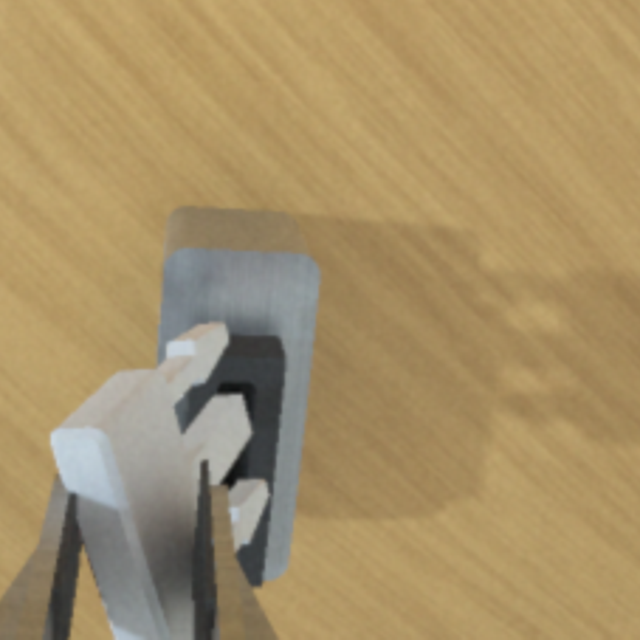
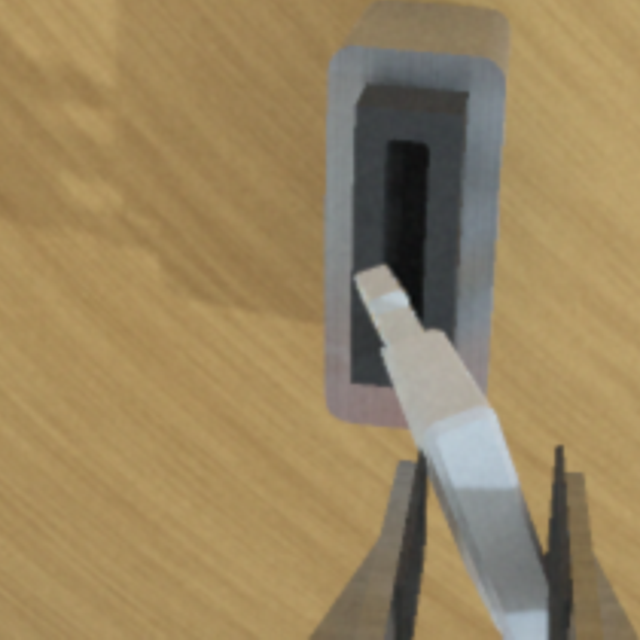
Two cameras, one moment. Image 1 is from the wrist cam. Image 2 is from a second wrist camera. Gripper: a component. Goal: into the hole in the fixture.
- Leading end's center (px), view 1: (233, 413)
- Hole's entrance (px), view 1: (228, 479)
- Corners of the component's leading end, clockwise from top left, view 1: (195, 324), (224, 321), (269, 497), (241, 498)
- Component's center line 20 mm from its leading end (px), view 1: (191, 472)
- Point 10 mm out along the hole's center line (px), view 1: (232, 507)
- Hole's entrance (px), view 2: (403, 258)
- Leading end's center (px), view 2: (402, 361)
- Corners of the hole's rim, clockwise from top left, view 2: (385, 138), (430, 142), (421, 366), (379, 362)
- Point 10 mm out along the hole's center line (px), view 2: (395, 290)
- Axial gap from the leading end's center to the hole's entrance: 5 mm
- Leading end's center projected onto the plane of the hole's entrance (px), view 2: (405, 344)
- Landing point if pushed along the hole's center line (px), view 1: (231, 401)

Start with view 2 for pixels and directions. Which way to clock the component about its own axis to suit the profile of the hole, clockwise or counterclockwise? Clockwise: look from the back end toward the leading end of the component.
Clockwise

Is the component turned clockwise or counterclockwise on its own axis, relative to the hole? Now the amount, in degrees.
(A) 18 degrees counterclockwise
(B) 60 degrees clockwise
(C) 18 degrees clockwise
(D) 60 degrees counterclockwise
A

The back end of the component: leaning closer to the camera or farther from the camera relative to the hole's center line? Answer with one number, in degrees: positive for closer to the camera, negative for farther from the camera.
+7

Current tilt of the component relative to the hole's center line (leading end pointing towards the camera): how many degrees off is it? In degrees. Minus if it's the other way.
-7

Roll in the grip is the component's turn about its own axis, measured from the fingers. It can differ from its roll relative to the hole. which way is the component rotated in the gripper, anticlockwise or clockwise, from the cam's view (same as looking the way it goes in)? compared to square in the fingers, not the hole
anticlockwise

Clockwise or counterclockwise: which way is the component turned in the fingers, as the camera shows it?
counterclockwise

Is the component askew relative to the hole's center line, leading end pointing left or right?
Left

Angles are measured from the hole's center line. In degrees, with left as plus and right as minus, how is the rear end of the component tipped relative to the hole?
-19°

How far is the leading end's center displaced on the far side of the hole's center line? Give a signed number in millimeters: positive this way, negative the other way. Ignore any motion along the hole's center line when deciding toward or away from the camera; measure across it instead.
+15

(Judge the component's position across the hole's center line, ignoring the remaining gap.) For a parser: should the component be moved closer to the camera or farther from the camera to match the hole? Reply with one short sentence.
It should be moved closer to the camera.
